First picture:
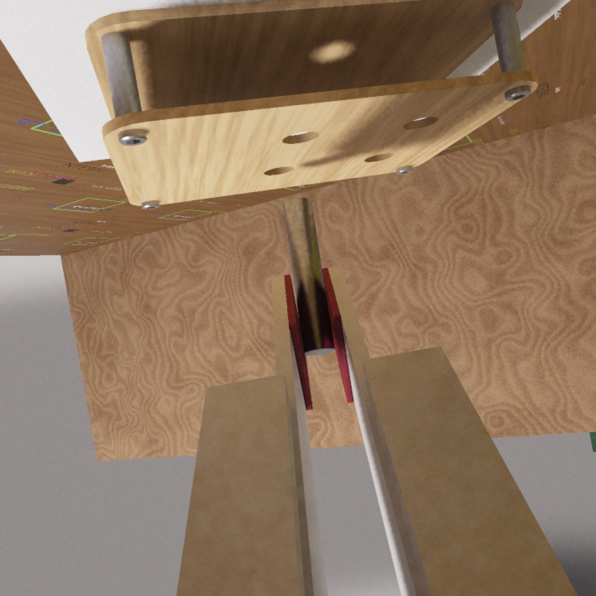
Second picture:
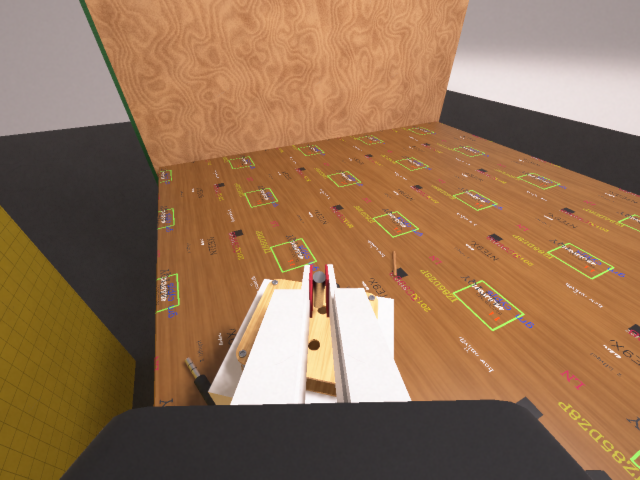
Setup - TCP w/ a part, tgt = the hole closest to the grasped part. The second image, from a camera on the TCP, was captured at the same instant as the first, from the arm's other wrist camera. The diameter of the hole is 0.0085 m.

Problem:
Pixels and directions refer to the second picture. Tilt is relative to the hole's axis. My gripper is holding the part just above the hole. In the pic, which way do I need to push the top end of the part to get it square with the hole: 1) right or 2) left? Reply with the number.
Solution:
2
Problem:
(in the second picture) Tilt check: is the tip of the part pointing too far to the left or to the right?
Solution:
left
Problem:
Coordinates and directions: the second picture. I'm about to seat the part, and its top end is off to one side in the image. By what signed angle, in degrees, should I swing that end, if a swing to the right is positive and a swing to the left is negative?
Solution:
-2°
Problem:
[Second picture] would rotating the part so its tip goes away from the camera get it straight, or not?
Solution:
no
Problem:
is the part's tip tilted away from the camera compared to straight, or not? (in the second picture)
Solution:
yes
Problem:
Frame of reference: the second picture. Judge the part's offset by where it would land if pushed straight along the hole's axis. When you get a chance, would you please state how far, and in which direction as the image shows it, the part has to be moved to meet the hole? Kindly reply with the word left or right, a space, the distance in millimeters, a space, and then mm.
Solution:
right 3 mm
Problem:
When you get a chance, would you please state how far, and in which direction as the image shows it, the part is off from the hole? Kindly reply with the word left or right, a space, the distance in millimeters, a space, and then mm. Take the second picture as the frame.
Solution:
left 3 mm
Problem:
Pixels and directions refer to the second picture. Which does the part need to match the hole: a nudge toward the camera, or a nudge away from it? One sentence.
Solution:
It needs a nudge away from the camera.
